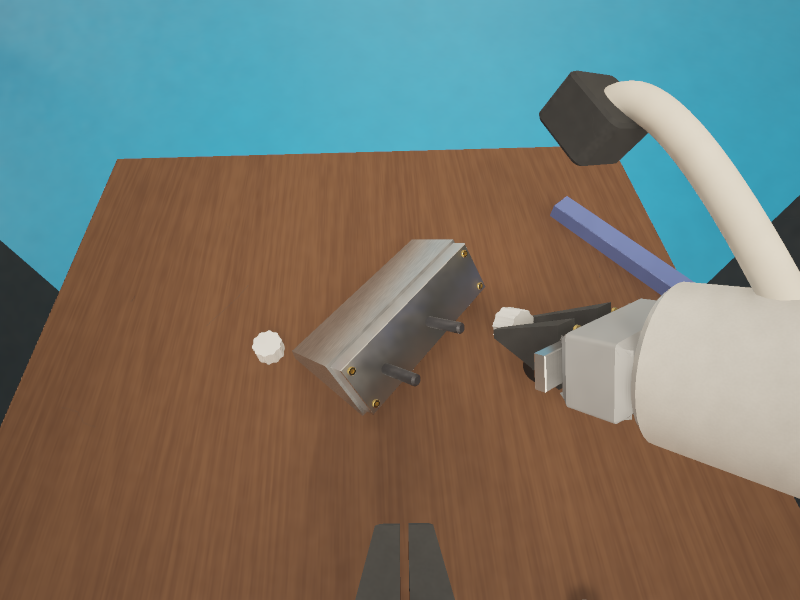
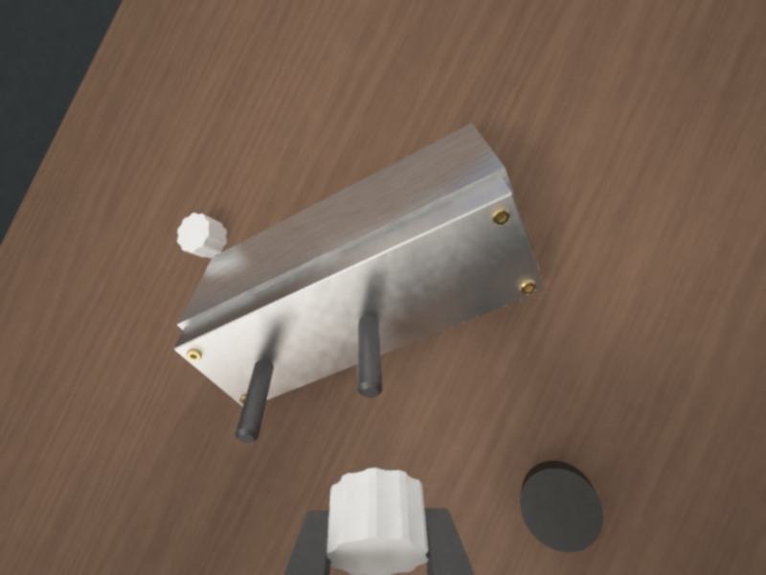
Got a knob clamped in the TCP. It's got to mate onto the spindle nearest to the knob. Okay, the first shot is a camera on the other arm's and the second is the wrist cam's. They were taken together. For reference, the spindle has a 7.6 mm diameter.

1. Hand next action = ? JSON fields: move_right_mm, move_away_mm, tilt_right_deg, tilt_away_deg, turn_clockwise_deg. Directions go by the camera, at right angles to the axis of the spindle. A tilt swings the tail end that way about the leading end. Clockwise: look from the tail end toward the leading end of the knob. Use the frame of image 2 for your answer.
{"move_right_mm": -1.2, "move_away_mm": 7.9, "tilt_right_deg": 1, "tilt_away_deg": -1, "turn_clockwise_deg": 0}

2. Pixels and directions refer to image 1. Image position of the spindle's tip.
(462, 328)

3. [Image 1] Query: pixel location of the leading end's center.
(504, 323)

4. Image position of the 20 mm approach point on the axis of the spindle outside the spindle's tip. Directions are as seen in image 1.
(485, 333)

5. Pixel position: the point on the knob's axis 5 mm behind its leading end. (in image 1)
(511, 325)

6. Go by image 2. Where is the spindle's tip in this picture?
(370, 393)

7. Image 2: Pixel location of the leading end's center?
(377, 491)

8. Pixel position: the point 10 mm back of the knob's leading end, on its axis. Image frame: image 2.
(377, 540)

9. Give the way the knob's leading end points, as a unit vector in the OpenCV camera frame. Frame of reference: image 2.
[-0.02, -0.62, 0.78]

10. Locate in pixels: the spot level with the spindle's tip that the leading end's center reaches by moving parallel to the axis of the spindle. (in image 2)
(373, 375)

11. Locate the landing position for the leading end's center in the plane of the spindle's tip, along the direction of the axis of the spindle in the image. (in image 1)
(462, 316)
